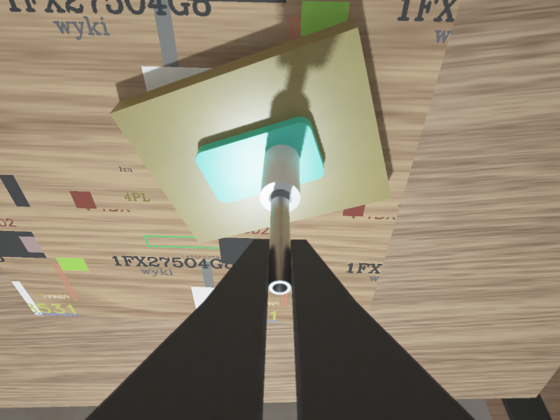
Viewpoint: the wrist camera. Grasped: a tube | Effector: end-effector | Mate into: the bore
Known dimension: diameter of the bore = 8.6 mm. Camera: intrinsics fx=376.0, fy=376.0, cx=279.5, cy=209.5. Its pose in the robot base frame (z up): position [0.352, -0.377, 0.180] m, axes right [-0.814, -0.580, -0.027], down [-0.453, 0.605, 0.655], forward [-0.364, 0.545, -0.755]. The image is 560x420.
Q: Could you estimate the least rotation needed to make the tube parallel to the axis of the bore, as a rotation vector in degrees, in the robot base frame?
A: [0, 2, 0]

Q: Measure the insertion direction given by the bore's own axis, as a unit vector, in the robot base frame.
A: [0.00, 0.00, -1.00]

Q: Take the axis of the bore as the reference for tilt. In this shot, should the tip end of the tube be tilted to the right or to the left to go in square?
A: It should be tilted to the right.

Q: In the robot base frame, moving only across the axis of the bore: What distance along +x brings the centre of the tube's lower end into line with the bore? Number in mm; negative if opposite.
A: +0.4

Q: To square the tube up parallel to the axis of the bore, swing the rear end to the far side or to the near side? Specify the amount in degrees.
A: 0°

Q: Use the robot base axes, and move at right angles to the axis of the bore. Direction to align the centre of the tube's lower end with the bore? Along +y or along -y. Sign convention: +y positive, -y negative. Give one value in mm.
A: -0.6

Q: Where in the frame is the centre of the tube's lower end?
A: (279, 203)

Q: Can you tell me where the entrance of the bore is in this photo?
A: (280, 198)

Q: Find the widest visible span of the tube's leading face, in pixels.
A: 18 px

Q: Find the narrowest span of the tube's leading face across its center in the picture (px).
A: 14 px

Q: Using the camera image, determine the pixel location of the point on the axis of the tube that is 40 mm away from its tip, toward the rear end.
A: (279, 275)

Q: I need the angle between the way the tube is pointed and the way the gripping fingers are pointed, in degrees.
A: 19°

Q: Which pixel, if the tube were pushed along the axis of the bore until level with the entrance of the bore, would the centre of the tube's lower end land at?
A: (280, 199)
